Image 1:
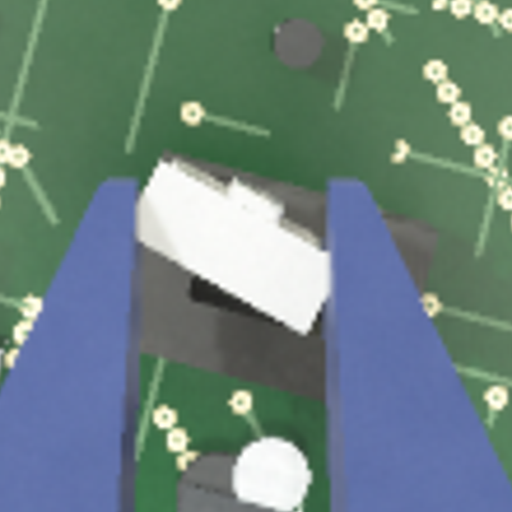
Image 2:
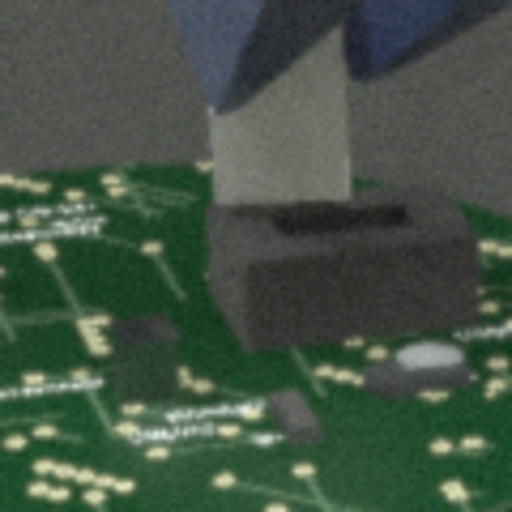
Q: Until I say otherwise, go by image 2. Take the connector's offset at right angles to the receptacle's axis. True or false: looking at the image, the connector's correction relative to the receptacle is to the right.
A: True
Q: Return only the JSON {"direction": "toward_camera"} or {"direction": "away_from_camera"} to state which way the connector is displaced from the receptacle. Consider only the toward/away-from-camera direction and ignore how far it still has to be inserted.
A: {"direction": "away_from_camera"}
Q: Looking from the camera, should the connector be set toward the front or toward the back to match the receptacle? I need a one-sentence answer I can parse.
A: It should be set toward the front.
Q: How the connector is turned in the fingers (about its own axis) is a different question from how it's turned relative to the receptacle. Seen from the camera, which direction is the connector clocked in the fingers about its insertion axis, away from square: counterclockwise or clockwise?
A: clockwise
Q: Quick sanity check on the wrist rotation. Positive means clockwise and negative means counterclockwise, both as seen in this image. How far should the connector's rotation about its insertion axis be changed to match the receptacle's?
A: -14°
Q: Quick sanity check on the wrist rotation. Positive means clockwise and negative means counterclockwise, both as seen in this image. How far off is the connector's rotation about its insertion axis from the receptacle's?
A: 14°
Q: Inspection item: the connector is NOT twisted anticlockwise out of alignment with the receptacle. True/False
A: True
